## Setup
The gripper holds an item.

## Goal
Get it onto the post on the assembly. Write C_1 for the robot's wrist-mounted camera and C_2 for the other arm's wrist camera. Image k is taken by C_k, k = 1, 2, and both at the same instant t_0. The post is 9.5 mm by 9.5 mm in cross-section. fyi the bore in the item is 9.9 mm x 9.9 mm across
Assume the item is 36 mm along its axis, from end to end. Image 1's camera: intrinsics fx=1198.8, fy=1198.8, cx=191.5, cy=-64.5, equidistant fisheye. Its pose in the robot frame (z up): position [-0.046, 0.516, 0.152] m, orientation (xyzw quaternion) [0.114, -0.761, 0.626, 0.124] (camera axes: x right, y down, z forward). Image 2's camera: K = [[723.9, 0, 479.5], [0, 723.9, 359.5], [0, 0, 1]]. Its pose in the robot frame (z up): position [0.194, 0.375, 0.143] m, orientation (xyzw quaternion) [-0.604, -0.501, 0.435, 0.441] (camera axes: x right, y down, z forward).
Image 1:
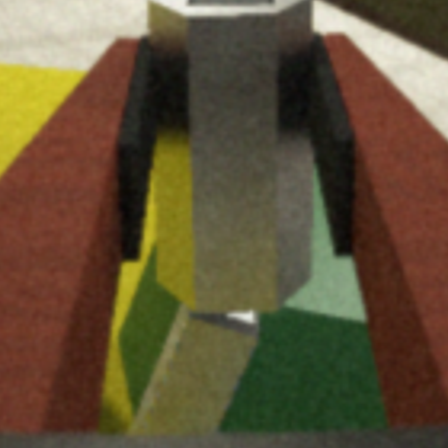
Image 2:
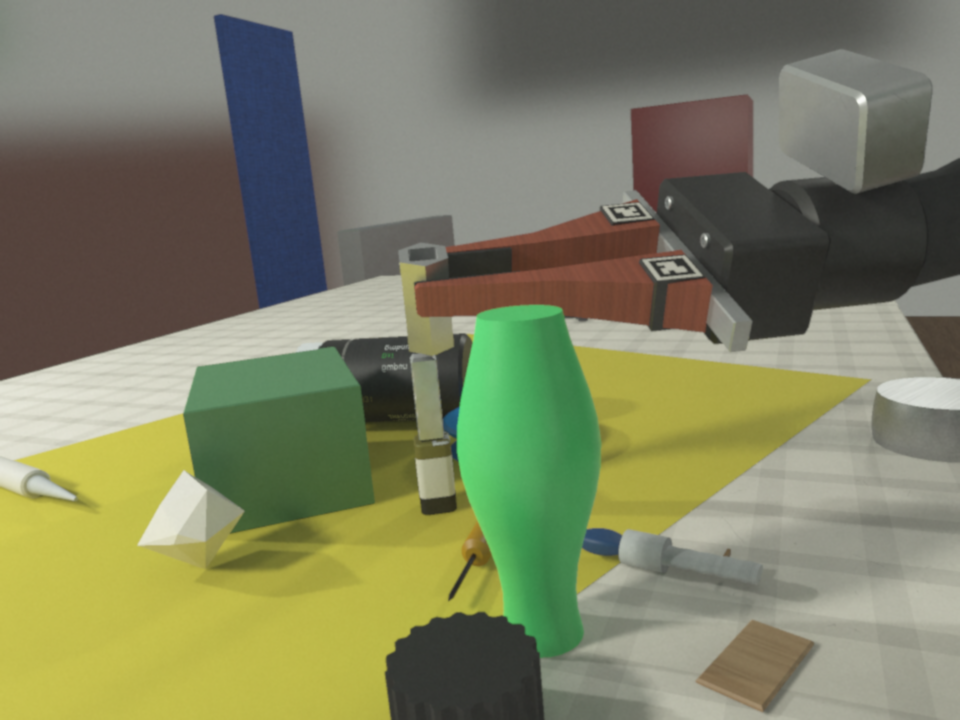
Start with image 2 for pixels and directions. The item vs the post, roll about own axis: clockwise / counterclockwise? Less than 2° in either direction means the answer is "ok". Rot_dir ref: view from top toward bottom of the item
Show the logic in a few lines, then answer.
Across its bottom, its midline runs from (408, 345) to (452, 340)
Matched to the post, that would run from (408, 345) to (452, 340)
So it's rolled about 0°
=> ok
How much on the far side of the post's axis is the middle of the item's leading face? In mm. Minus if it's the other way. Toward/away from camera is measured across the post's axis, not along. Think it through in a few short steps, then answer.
Image 2: bottom at (430, 342), post at (422, 355)
Image 1: bottom at (234, 282), post at (227, 301)
Let g be the gap along the axis, d the offset away from image 2's camera, and s the offset to the right in image 2
s ≈ 3.4 mm
In image 2 it looks 4.3 mm out along the axis: 0.98 g + 0.22 d = 4.3
In image 1 it looks -0.1 mm across the axis (right is positive): 0.99 d + 0.16 s = -0.1
Solving: g = 4.5 mm, d = -0.7 mm
=> -0.7
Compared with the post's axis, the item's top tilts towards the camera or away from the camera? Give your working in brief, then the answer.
If it were straight, the item would be seen about 78° from end-on
It's seen about 58° from end-on
Its top leans 78 - 58 = 20° towards the camera, so its bottom points away from the camera
=> Towards
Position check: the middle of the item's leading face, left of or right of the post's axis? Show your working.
Bottom at (430, 342), post at (422, 355)
Gap along the axis ≈ 4.6 mm
Pushed straight on, it lands at (431, 354)
Its miss has a component of 9.1 px right
Scale that way ≈ 2.67 px/mm
Offset = 9.1 / 2.67 = 3.4 mm
=> Right
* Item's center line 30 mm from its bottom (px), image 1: (231, 49)
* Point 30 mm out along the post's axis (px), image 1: (313, 91)
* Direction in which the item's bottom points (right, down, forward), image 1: [0.02, 0.98, 0.19]
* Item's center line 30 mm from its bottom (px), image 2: (424, 270)
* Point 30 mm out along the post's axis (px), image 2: (414, 275)
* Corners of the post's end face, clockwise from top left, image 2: (411, 354), (432, 351), (433, 356), (412, 358)
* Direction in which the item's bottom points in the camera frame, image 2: [0.04, 0.83, 0.56]
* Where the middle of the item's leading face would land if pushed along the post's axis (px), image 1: (222, 312)
